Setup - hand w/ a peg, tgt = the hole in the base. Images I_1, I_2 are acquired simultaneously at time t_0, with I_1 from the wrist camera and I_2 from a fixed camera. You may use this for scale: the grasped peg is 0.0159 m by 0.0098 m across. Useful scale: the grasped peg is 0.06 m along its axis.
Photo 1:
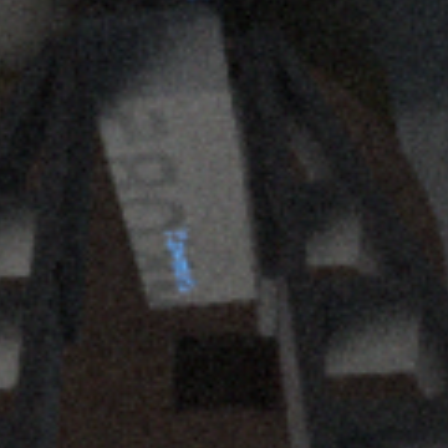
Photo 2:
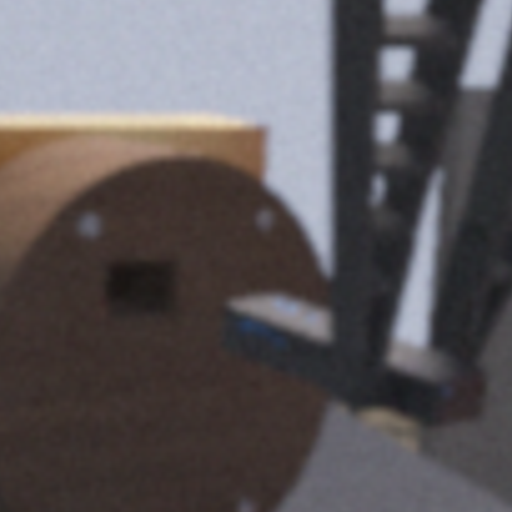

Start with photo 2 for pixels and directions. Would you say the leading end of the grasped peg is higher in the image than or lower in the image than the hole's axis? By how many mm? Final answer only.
0 mm
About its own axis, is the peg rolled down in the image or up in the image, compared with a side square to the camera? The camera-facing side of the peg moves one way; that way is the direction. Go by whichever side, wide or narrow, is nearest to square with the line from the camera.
down
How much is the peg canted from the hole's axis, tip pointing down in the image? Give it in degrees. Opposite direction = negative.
-3.9
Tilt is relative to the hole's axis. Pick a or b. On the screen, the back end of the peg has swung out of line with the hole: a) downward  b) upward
a
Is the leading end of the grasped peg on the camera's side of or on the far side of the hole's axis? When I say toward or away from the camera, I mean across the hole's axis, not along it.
far side
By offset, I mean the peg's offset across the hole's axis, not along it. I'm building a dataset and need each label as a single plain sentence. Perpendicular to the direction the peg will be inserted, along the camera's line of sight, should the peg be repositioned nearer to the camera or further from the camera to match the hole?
It should be repositioned nearer to the camera.
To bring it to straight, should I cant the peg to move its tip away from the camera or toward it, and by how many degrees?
Tip away from the camera, 8.3°
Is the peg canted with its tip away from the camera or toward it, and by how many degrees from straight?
Tip toward the camera, 8.3°
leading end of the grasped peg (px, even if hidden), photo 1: [205, 275]
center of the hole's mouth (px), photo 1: [227, 368]
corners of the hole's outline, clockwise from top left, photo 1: [172, 332], [279, 331], [284, 407], [172, 407]
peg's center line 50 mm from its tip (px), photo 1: [157, 47]
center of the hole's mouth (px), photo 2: [142, 290]
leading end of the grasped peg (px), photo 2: [246, 320]
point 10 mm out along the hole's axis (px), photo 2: [168, 297]
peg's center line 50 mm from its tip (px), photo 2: [423, 386]
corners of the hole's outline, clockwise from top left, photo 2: [108, 264], [176, 261], [174, 315], [106, 319]
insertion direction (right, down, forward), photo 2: [-0.65, -0.26, 0.72]
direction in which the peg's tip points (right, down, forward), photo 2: [-0.73, -0.34, 0.60]
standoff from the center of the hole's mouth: 32 mm
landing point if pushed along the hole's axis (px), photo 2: [156, 296]
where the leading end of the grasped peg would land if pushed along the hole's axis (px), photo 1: [202, 359]
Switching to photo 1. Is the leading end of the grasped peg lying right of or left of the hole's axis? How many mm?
left, 4 mm
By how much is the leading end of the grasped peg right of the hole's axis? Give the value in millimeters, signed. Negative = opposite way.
-4
